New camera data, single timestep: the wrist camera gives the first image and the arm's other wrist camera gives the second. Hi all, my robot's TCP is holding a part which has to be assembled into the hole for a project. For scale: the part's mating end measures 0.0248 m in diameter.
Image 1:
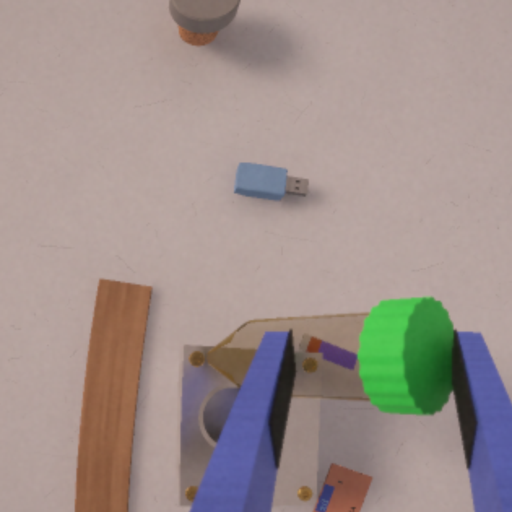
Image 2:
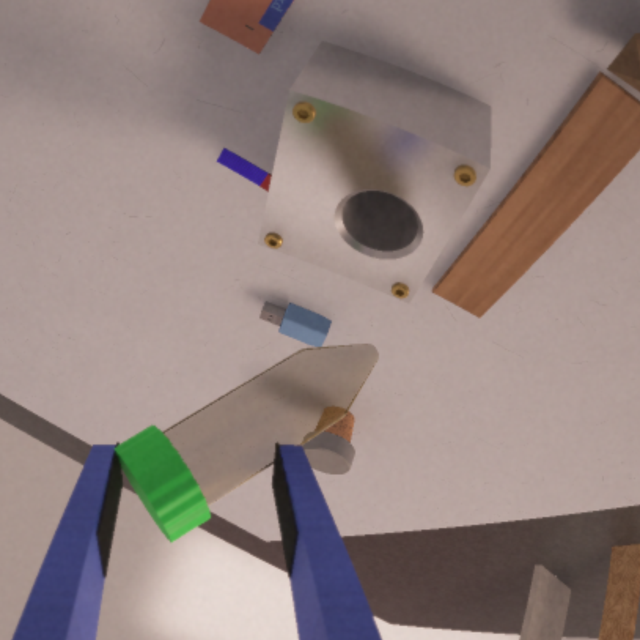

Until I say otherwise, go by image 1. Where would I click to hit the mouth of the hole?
(233,418)
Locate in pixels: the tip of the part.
(213,357)
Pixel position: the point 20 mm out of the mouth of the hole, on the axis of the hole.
(240,423)
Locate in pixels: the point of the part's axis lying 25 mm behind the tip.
(262,357)
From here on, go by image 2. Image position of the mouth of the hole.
(378,225)
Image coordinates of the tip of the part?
(372,352)
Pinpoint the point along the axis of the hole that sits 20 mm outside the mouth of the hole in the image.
(366,266)
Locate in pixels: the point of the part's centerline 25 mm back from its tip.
(314,388)
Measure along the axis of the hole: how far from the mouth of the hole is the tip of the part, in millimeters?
31 mm
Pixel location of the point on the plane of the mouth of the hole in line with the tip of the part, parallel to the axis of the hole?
(389,286)
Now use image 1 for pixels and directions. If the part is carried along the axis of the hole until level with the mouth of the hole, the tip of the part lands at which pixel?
(206,357)
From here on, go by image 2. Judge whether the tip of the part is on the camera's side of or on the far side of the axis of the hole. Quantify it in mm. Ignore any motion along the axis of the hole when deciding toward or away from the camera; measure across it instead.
26 mm to the far side
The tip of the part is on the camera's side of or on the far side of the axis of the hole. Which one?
Far side
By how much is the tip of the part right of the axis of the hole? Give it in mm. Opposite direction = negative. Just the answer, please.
+9
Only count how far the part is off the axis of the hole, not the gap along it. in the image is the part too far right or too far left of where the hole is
too far right
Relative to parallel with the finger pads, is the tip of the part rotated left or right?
Right
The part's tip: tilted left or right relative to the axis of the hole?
Right
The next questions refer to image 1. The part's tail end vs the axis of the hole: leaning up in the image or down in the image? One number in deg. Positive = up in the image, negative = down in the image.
+0.5
